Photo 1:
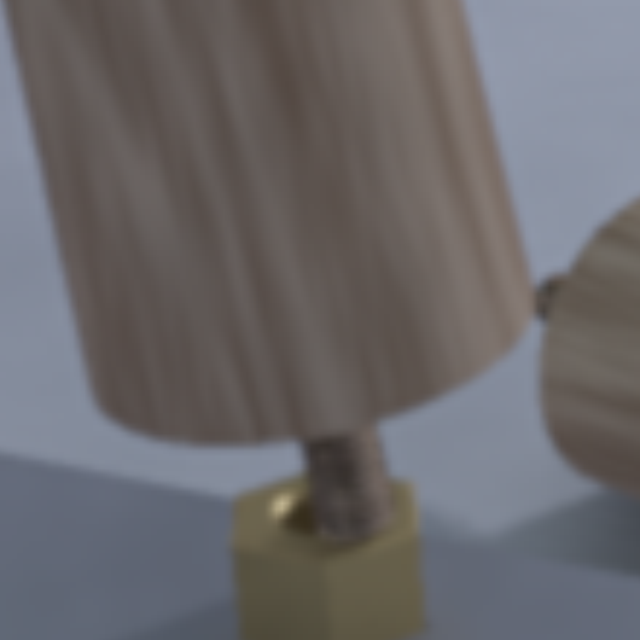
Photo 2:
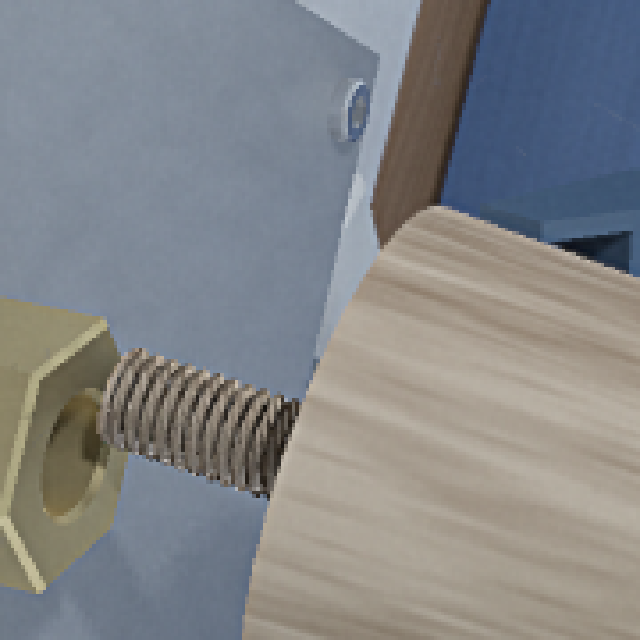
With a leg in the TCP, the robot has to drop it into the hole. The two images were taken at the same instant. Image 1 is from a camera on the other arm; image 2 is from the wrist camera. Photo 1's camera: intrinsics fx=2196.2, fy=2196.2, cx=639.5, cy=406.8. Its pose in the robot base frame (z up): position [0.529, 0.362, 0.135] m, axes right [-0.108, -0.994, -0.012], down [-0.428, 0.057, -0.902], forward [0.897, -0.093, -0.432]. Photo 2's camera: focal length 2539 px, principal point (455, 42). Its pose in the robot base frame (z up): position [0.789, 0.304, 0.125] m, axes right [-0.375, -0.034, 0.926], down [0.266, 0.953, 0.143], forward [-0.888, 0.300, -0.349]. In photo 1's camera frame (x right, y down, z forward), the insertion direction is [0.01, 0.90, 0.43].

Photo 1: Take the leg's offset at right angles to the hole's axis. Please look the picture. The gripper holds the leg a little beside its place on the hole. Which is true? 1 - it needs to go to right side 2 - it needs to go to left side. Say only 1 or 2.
2
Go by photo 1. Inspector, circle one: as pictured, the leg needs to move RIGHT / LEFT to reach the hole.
Left
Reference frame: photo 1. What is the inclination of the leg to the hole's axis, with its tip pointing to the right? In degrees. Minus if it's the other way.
8
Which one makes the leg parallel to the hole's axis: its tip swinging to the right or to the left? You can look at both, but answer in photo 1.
Left
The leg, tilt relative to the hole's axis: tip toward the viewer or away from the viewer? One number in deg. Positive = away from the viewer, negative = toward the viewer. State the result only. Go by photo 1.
2
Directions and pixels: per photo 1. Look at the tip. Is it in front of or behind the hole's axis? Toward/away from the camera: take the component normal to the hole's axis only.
In front
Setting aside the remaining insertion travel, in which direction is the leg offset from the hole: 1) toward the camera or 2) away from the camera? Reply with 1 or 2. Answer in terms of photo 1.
1
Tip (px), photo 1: (357, 518)
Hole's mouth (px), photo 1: (325, 509)
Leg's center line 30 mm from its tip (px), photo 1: (267, 136)
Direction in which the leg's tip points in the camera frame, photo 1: [0.14, 0.87, 0.47]
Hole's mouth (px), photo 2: (77, 456)
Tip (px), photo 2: (120, 395)
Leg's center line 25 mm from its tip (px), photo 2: (526, 531)
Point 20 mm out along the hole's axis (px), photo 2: (401, 530)
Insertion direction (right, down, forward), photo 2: [-0.93, -0.14, 0.35]
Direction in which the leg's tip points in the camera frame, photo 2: [-0.93, -0.26, 0.27]
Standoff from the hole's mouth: 0.9 mm
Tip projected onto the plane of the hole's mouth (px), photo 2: (106, 392)
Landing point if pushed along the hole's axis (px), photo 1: (358, 529)
